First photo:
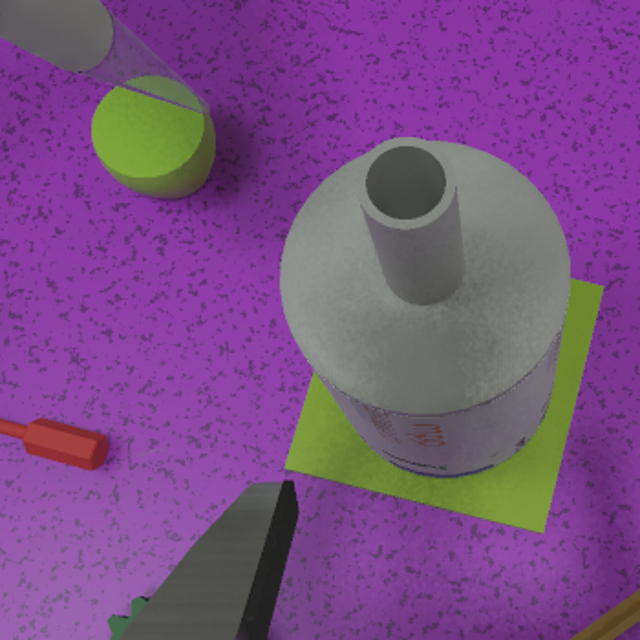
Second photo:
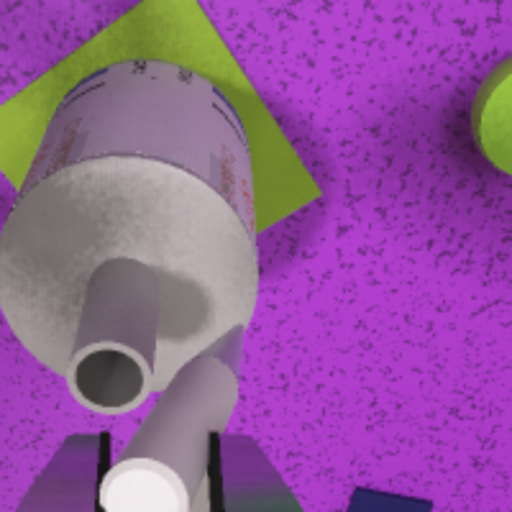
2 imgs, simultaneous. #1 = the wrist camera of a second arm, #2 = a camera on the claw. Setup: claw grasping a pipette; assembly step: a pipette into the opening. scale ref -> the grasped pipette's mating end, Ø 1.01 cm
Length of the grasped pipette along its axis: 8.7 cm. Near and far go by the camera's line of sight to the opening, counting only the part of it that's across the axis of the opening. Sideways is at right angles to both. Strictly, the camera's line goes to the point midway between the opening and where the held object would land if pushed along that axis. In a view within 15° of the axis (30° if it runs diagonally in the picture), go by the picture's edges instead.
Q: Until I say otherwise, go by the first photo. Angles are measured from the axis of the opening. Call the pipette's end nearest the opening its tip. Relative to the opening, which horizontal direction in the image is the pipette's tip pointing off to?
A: Right

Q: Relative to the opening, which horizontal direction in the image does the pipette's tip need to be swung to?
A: Left

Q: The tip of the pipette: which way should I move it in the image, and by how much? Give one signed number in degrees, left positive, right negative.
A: 12°

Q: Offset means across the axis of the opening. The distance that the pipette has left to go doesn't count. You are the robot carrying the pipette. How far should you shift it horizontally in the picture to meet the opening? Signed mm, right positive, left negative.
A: +28.9 mm

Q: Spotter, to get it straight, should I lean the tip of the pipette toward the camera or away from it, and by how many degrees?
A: Toward the camera, 14°

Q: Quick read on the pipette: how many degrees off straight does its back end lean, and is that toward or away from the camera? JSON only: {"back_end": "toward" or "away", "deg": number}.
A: {"back_end": "toward", "deg": 14}

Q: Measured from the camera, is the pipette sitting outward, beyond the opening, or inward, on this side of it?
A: Outward

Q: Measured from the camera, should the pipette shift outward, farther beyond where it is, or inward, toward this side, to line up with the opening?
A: Inward
